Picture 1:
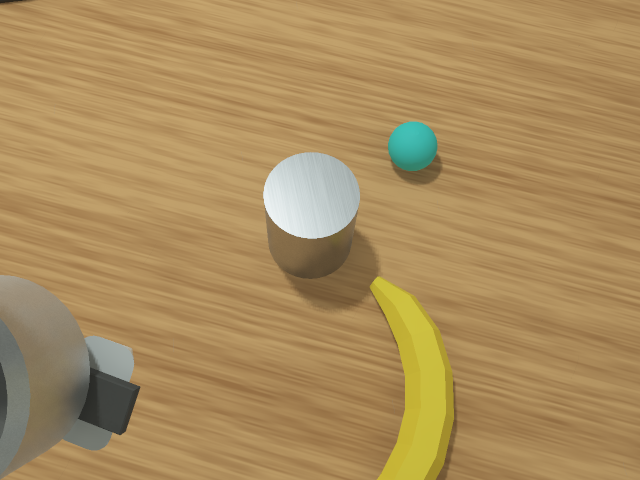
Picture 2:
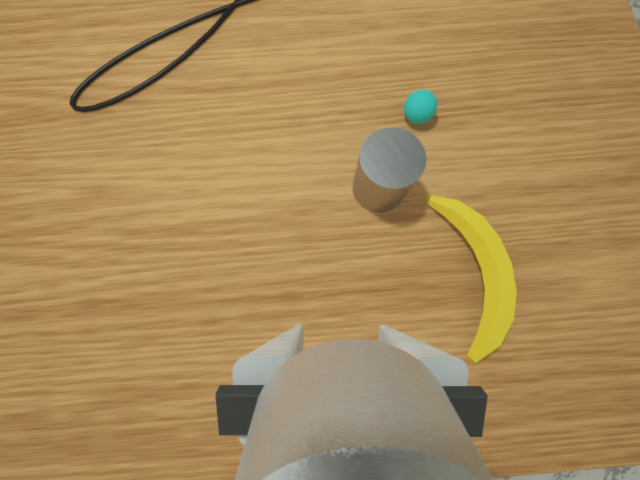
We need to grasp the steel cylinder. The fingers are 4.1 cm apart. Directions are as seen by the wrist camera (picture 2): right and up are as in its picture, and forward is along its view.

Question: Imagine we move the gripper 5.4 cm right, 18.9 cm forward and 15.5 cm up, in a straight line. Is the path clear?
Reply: No
